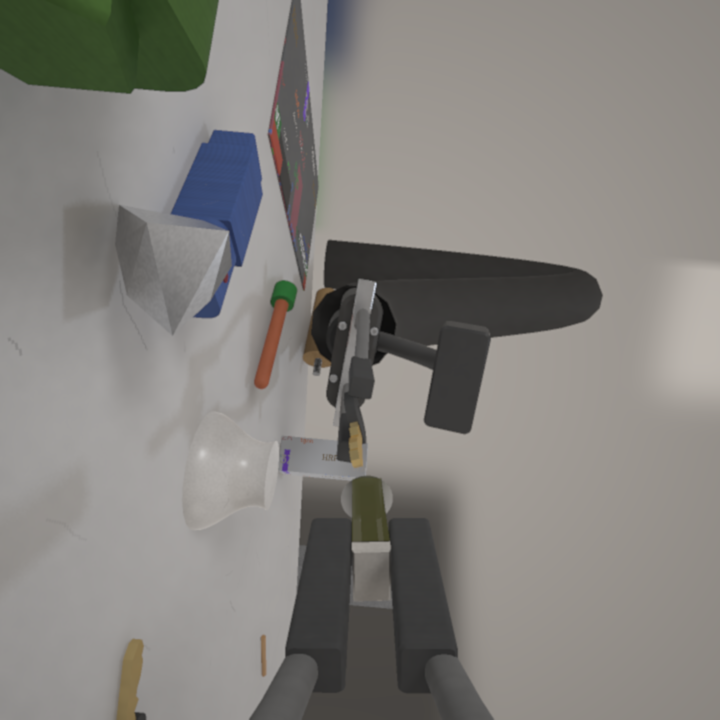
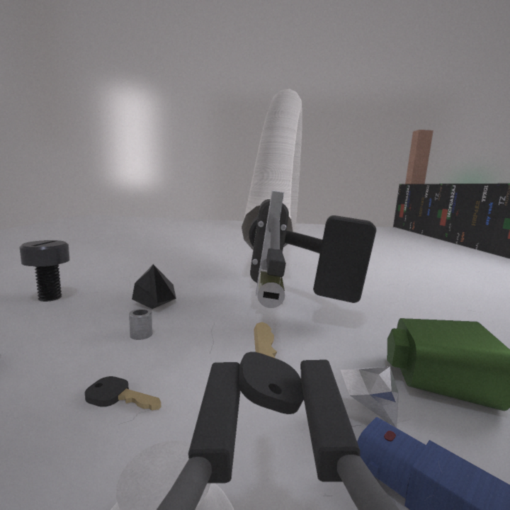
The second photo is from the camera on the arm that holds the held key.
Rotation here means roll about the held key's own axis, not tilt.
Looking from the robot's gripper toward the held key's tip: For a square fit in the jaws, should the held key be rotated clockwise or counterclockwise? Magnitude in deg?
Counterclockwise, 26°

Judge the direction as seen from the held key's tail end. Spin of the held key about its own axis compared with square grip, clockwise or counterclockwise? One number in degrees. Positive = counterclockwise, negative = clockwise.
-26

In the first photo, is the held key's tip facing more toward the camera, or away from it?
Toward
